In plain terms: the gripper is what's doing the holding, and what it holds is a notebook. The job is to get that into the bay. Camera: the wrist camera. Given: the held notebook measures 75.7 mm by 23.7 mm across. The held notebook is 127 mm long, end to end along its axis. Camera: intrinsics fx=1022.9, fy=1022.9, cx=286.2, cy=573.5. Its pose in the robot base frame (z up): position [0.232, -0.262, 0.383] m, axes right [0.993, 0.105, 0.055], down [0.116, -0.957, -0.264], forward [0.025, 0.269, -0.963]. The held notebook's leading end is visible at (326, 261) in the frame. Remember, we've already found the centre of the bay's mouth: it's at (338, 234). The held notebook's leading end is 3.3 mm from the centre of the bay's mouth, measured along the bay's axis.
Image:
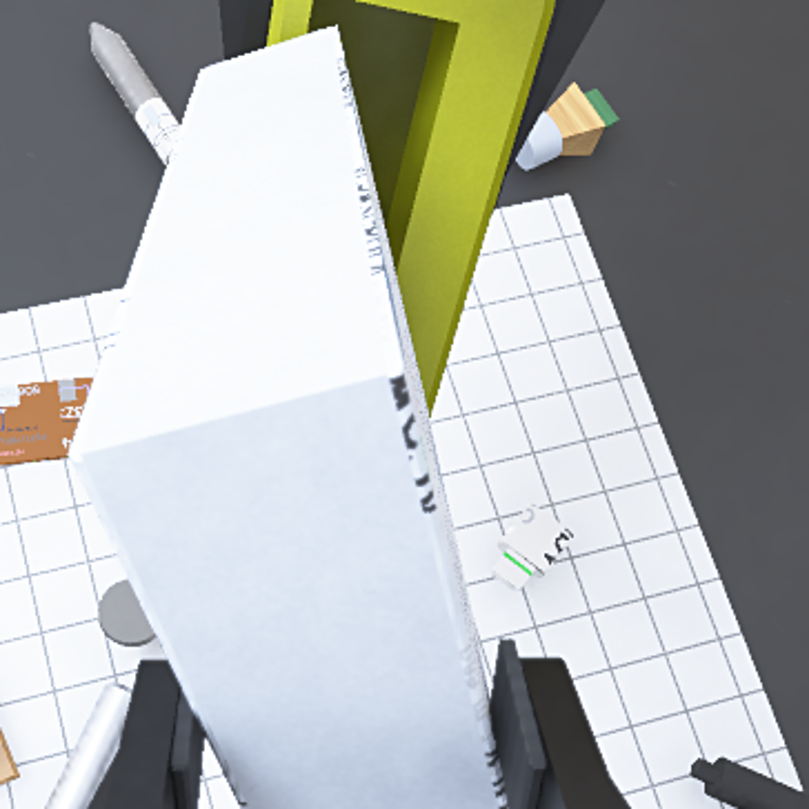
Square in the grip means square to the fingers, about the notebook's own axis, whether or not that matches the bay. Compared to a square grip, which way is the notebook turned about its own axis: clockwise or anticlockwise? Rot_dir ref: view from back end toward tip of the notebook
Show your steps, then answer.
Across its tip, its midline runs from (269, 278) to (385, 245)
Square in the fingers, that would run from (266, 262) to (387, 261)
So it's rolled about 16° anticlockwise
Final answer: Anticlockwise
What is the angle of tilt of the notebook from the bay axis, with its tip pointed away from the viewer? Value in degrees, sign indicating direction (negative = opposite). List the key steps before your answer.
If it were straight, the notebook would be seen about 20° from end-on
It's seen about 20° from end-on
Its back end leans 20 - 20 = 0°
Final answer: 0
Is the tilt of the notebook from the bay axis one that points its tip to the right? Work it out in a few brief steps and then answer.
Tip at (326, 261)
50 mm back along its center line: (335, 383)
If it were straight, that would be at (321, 380)
The difference has a component of 14.6 px to the right
At about 6.73 px/mm, that's 14.6 / 6.73 = 2.2 mm
Its back end leans asin(2.2 / 50) = 3° that way, so its tip points to the left
Final answer: No
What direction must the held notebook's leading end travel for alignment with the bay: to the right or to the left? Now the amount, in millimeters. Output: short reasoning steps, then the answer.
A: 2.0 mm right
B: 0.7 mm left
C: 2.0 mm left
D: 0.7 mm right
Tip at (326, 261), bay at (338, 234)
Gap along the axis ≈ 3.3 mm
Pushed straight in, it lands at (327, 255)
Its miss has a component of 10.5 px to the left
Scale that way ≈ 5.29 px/mm
Offset = 10.5 / 5.29 = 2.0 mm
Final answer: A
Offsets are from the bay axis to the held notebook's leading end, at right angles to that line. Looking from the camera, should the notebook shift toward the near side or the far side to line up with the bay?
Near side
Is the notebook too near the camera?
No
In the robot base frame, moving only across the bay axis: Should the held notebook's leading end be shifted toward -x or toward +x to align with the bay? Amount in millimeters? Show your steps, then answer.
Move to the right ≈ 2.0 mm, along [1.00, 0.06, 0.08]
Move away from the viewer ≈ -4.1 mm, along [0.10, -0.61, -0.79]
x: 2.0 × 1.0 + -4.1 × 0.1 = 1.6 mm
Final answer: 1.6 mm +x
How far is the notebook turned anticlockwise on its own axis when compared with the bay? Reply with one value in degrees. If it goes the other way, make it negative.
27
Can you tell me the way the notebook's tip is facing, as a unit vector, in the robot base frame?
[-0.04, 0.79, -0.61]
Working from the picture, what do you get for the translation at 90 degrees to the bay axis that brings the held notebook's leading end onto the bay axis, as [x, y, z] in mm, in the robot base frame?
[1.6, 2.6, 3.4]
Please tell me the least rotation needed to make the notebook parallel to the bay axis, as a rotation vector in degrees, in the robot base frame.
[0, -2, -2]
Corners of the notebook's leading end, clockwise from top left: (203, 70), (334, 27), (427, 417), (321, 444)
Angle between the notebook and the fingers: 0°
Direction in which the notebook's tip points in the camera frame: [0.01, -0.60, 0.80]
